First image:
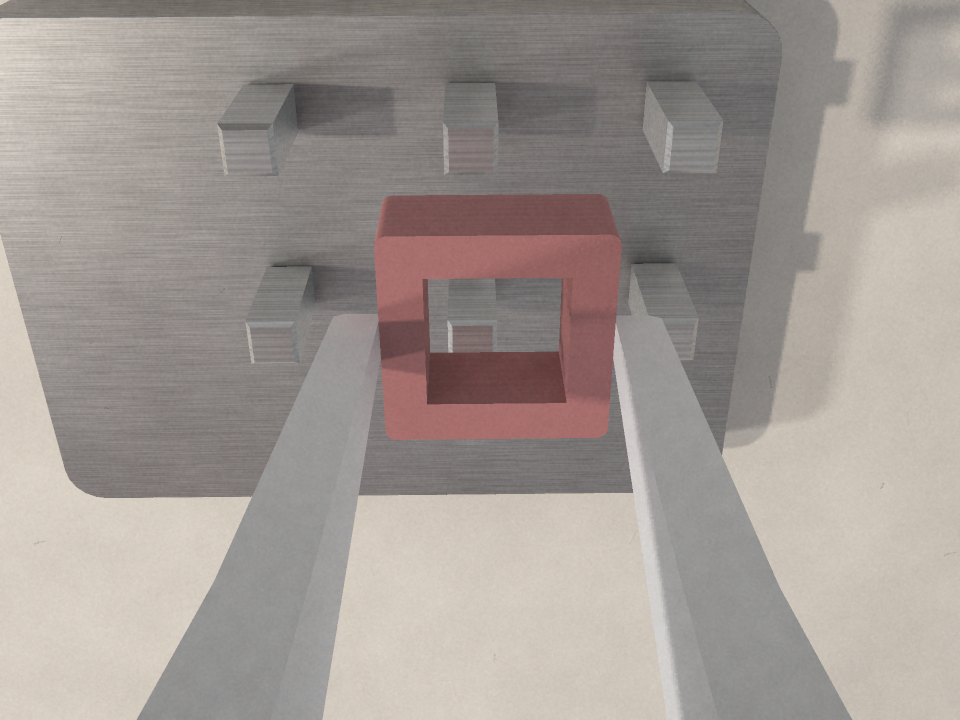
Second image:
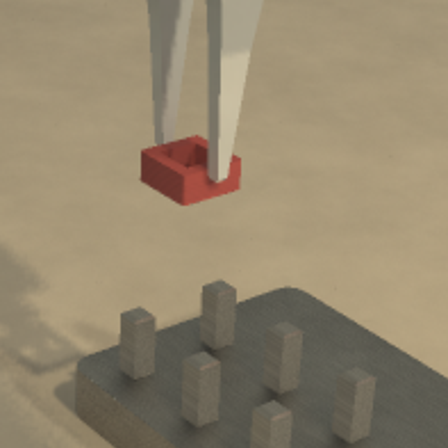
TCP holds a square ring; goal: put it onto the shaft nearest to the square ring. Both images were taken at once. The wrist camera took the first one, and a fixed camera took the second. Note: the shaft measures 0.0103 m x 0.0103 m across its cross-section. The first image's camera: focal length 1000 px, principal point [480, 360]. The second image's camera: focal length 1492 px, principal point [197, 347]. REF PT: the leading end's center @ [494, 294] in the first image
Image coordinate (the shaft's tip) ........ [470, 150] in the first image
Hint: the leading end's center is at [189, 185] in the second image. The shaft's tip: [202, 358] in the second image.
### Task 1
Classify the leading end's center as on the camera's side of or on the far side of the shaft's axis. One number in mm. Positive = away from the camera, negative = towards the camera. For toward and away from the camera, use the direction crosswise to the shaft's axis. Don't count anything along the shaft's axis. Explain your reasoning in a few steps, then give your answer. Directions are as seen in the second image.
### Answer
The second image: leading end at [189, 185], shaft at [202, 358]
The first image: leading end at [494, 294], shaft at [470, 150]
Let g be the gap along the axis, d the offset away from the second image's camera, and s the offset to the right in the second image
s ≈ -7.5 mm
In the second image it looks 61.2 mm out along the axis: 0.86 g + 0.52 d = 61.2
In the first image it looks 2.7 mm across the axis (right is positive): 0.77 d - 0.63 s = 2.7
Solving: g = 72.8 mm, d = -2.6 mm
Answer: -2.6
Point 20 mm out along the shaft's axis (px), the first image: [471, 190]
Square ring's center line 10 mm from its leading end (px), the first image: [496, 336]
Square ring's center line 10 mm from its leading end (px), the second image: [191, 159]
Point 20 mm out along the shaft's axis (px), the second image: [204, 313]
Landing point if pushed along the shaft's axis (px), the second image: [182, 361]
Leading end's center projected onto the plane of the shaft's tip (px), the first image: [485, 110]
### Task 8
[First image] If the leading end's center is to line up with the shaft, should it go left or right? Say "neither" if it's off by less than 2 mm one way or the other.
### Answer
Left
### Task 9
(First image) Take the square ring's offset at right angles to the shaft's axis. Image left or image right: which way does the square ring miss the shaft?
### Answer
Image right
